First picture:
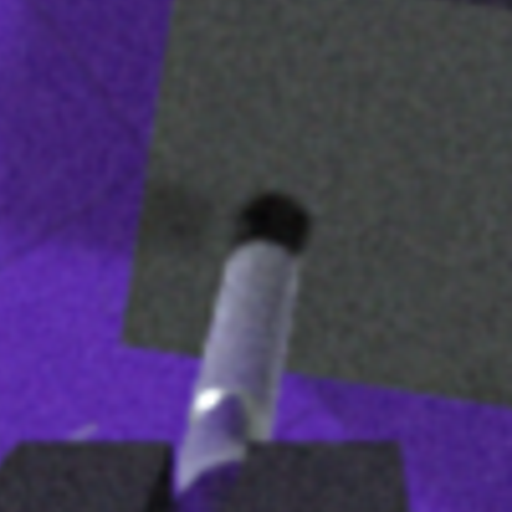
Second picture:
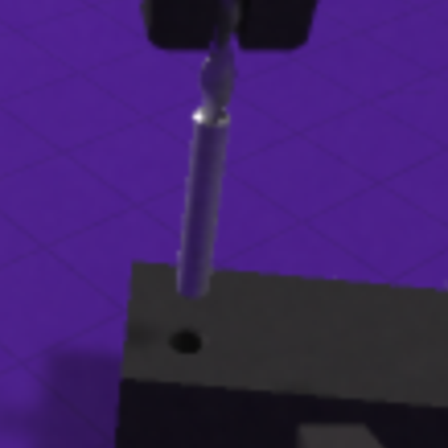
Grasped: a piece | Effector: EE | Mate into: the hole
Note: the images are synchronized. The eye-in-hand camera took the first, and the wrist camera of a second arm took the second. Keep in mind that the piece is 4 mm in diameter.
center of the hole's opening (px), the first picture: x=272, y=233
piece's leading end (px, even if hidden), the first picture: x=262, y=274
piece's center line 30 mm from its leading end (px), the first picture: x=222, y=463
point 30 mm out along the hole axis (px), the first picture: x=237, y=406
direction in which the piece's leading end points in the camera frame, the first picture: [0.00, -0.18, 0.98]
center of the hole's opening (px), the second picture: x=186, y=339
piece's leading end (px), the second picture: x=191, y=290
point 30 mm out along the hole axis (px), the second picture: x=211, y=139
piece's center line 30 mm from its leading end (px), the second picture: x=217, y=78
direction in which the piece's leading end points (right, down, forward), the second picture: [-0.09, 0.82, 0.56]
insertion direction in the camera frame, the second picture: [-0.09, 0.82, 0.56]
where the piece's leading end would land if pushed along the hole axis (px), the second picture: x=185, y=340
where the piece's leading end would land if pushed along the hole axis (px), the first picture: x=270, y=234
